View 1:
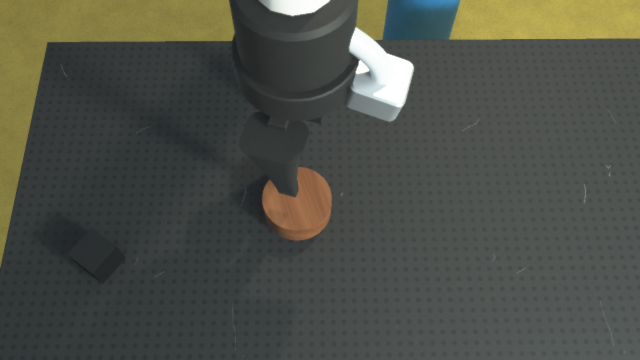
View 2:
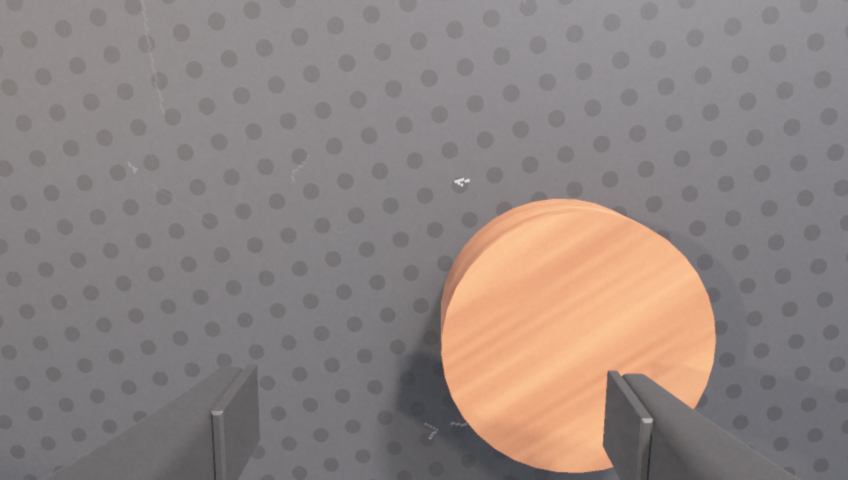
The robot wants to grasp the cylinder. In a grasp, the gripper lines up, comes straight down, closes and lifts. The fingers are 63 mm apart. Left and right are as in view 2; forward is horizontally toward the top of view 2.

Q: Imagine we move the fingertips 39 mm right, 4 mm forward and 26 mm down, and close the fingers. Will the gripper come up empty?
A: Yes.
